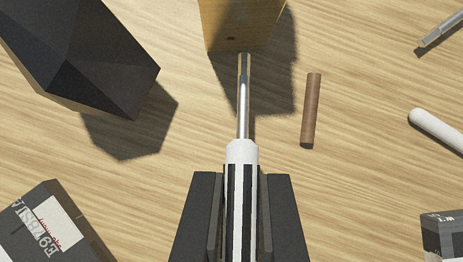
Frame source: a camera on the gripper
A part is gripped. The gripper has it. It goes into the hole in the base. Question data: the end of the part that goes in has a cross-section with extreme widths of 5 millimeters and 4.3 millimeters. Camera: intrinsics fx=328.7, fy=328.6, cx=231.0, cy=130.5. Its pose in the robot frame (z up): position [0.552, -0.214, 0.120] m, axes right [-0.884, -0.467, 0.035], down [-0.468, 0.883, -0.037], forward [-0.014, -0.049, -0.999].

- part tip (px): (244, 53)
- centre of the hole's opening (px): (231, 38)
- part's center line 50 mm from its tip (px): (241, 174)
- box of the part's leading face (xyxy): [238, 51, 250, 55]
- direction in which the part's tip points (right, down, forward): [0.03, -0.99, 0.14]
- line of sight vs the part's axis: 69°
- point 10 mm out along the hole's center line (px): (232, 62)

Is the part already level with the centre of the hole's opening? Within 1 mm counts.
no
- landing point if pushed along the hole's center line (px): (243, 38)
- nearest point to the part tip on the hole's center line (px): (232, 53)

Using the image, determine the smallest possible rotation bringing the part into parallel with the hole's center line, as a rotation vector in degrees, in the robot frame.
[-5, -3, 6]

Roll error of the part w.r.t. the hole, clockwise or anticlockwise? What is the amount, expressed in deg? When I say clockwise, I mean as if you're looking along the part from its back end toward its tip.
Unclear from this view: somewhere between 11° clockwise and 28° anticlockwise. I'd look again from closer, or from another side.

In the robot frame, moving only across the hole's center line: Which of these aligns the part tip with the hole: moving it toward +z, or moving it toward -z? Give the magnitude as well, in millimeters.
+z, 1 mm

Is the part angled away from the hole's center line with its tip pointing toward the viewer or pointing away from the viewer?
away

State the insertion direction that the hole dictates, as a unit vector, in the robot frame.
[0.53, -0.85, 0.00]
